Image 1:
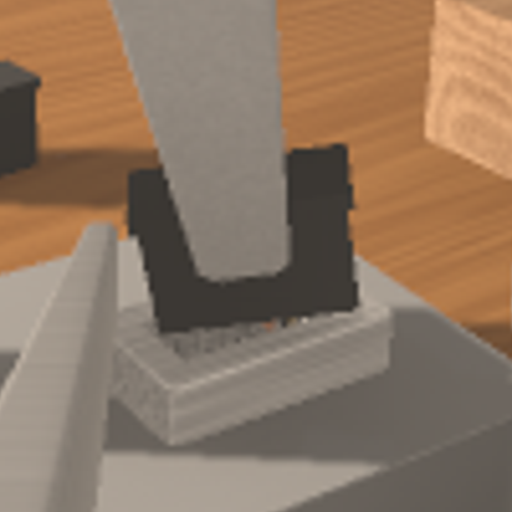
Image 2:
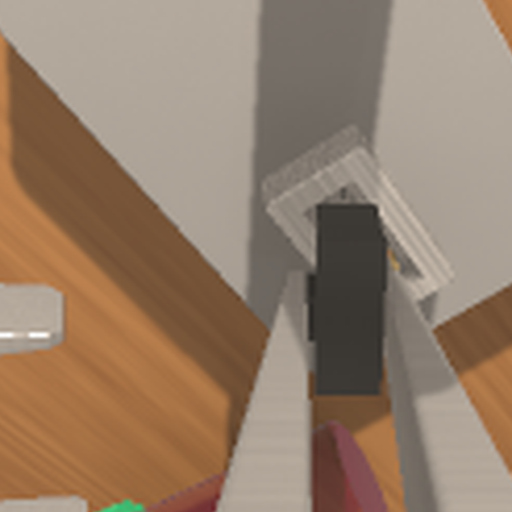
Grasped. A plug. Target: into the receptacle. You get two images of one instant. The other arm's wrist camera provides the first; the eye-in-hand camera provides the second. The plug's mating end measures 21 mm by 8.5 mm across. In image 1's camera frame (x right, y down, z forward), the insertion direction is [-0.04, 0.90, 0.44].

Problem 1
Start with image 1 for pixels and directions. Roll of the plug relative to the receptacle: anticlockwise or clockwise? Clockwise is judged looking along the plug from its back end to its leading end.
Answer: Clockwise

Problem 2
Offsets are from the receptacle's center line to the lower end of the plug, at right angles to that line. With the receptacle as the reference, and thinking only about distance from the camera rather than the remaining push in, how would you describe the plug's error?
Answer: Closer to the camera than the target

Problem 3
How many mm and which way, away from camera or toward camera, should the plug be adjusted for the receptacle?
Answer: 3.6 mm away from the camera.

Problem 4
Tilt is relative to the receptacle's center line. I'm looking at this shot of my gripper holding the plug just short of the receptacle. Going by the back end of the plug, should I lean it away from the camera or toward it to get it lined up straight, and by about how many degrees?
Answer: Away from the camera, 8°

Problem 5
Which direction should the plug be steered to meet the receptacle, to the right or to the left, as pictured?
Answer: It should be steered to the left.

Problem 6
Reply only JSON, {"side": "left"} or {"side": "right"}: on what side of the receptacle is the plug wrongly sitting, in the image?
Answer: {"side": "right"}

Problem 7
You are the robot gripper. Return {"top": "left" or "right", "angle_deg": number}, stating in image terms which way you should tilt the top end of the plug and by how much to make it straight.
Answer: {"top": "right", "angle_deg": 10}

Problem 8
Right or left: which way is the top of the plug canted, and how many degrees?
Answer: Left, 10 degrees

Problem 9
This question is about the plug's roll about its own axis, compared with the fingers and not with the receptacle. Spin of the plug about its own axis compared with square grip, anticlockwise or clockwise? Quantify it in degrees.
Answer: 0 deg

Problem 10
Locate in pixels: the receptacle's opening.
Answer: (244, 314)

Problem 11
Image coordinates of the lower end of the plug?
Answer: (258, 298)

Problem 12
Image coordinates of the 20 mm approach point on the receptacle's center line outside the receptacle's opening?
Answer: (251, 147)

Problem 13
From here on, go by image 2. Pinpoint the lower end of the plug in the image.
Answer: (345, 270)

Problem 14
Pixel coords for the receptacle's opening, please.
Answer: (364, 245)

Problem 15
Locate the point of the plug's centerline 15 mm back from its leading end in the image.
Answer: (350, 320)

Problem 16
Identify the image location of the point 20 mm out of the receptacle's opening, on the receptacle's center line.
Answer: (393, 331)

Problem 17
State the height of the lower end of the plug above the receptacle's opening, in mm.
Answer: 4.1 mm

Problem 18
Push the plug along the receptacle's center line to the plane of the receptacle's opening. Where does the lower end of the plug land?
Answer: (340, 254)

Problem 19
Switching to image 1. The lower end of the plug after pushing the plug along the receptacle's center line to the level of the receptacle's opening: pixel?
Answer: (257, 332)

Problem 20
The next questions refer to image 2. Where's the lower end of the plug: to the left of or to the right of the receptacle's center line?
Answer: Left

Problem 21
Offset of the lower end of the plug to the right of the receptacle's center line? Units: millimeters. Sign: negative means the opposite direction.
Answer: -3.9
